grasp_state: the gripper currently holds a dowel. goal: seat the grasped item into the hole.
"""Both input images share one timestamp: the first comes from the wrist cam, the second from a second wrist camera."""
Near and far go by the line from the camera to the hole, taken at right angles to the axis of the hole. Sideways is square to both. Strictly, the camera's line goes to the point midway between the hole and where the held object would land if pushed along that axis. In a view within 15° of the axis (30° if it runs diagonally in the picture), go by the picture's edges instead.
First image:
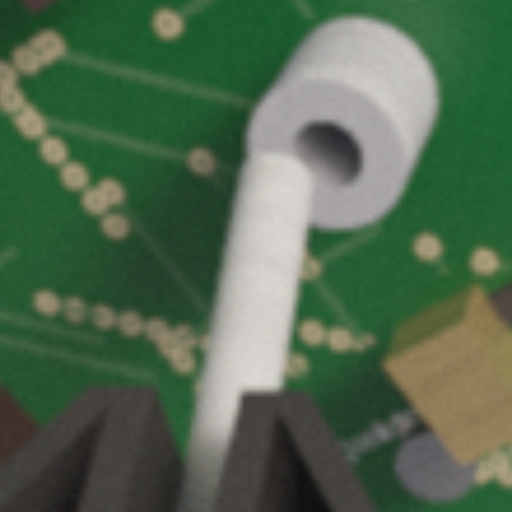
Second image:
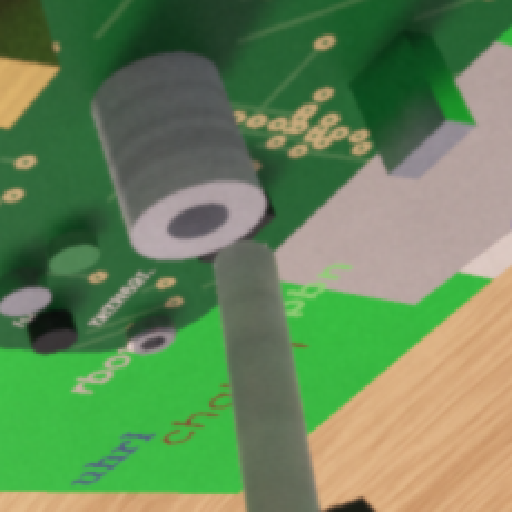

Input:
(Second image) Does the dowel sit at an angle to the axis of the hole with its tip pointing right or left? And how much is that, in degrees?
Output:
right, 8.3°
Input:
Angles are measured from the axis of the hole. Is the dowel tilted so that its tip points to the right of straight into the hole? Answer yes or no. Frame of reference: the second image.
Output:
yes
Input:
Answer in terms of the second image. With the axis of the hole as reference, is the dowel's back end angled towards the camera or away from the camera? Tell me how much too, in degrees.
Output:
towards, 20.1°
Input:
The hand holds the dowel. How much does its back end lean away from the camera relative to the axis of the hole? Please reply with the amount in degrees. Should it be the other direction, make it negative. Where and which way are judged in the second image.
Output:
-20.1
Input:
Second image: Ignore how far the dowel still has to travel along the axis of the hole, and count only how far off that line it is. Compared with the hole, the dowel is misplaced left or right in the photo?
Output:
Right
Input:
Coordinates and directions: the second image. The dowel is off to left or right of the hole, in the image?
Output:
Right
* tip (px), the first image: (276, 180)
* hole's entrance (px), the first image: (327, 155)
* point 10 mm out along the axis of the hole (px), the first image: (292, 218)
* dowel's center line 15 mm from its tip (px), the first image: (245, 356)
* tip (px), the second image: (245, 264)
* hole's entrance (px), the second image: (198, 221)
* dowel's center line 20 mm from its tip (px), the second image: (282, 504)
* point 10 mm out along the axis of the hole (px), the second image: (240, 346)
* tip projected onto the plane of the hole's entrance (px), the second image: (226, 209)
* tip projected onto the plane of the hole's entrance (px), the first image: (293, 152)
